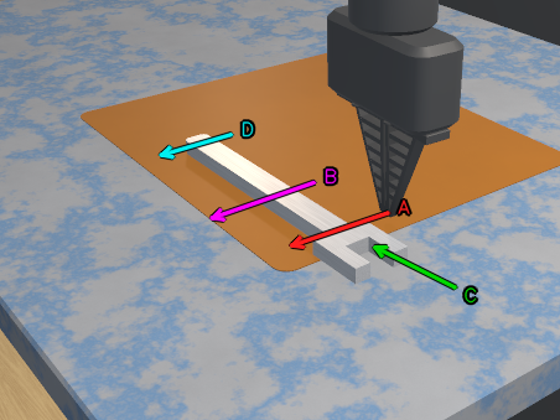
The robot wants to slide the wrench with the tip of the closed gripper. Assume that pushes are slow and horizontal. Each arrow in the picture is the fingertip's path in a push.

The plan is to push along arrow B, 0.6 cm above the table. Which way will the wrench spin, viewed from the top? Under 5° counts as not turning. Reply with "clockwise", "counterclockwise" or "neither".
counterclockwise
